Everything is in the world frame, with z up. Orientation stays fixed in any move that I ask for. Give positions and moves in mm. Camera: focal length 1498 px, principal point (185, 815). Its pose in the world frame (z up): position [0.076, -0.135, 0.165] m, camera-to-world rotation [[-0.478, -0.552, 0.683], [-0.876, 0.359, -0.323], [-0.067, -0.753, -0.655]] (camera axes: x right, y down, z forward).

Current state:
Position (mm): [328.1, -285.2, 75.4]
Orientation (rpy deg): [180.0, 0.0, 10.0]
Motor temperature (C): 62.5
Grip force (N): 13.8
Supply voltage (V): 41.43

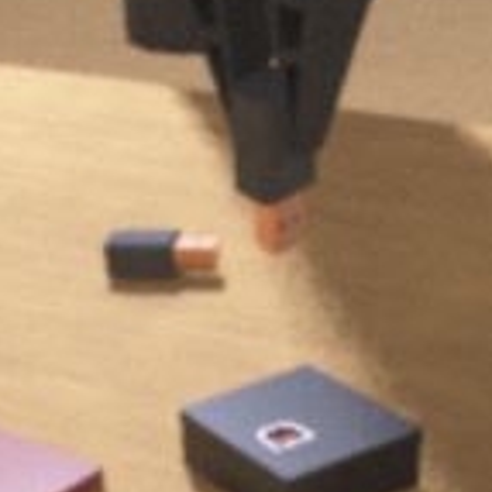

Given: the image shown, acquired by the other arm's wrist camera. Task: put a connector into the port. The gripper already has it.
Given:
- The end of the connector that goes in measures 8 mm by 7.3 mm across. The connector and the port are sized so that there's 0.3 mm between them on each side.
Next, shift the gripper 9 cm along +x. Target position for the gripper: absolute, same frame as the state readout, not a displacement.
[418.1, -285.2, 75.4]

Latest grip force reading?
13.8 N
